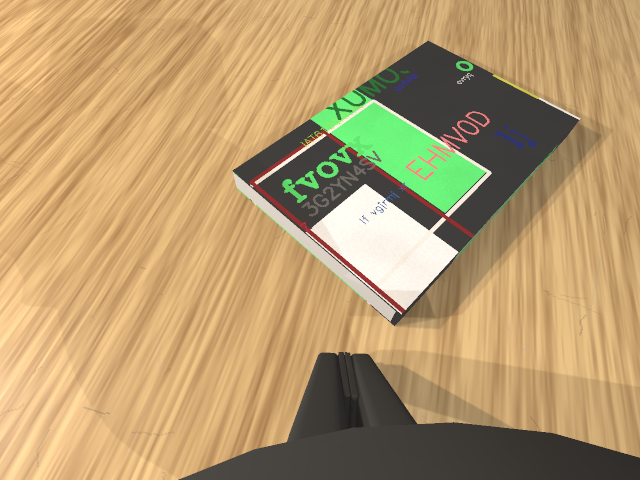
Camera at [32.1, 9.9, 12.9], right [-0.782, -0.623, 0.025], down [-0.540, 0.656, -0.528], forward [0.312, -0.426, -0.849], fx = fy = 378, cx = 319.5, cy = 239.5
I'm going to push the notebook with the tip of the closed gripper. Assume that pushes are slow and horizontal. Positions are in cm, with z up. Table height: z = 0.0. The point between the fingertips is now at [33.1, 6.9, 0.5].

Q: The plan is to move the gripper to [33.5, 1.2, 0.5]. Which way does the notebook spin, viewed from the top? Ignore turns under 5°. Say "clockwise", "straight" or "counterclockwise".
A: counterclockwise

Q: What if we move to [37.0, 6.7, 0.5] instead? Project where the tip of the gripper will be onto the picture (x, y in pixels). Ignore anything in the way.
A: [258, 290]
